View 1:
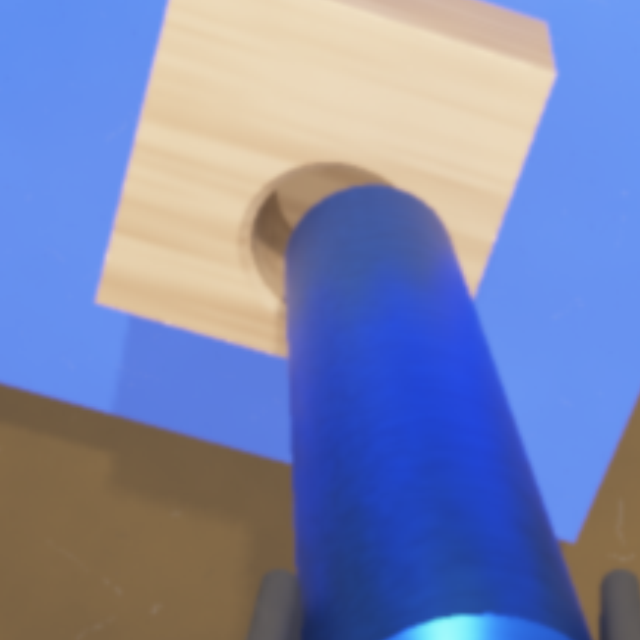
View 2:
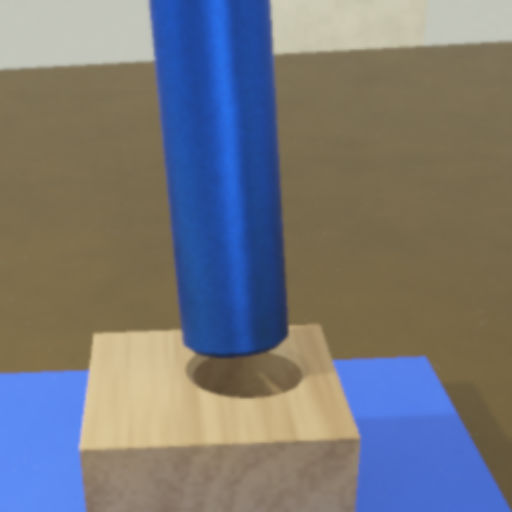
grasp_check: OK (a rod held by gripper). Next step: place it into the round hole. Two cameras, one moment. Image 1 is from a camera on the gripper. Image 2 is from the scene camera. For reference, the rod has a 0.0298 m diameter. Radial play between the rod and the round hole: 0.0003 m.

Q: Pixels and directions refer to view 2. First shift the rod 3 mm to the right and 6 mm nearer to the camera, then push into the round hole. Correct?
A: No. Swing the rod's rear end 4° to the right and 9° nearer to the camera, pivoting on its leading end. Then make that move, and slide it straight in.
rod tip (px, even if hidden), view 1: (369, 258)
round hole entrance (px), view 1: (332, 250)
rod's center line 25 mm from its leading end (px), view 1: (381, 324)
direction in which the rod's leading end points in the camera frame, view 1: [-0.17, -0.35, 0.92]
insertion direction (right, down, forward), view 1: [0.00, -0.36, 0.93]
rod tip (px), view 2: (236, 343)
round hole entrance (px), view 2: (247, 368)
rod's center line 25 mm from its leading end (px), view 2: (229, 255)
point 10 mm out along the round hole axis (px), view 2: (247, 335)
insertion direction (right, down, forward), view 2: [0.02, 0.85, 0.52]
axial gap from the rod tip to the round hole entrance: 4 mm
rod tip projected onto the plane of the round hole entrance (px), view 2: (236, 358)
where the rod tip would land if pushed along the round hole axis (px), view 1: (371, 248)
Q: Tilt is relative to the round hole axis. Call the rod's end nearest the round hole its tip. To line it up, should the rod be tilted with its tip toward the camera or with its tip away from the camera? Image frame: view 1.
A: Tilt it 3° with its tip toward the camera.
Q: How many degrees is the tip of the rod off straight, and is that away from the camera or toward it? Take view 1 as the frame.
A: 3°, away from the camera
